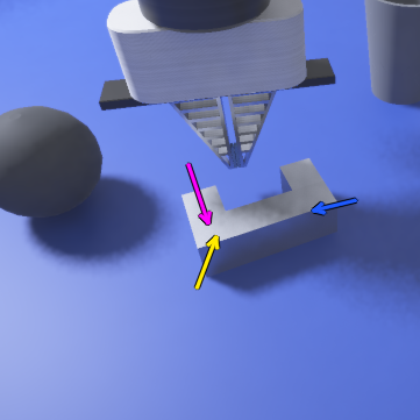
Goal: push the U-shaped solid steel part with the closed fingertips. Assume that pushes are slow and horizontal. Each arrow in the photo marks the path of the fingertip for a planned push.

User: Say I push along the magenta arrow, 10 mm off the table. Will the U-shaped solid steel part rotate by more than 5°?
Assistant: Yes.
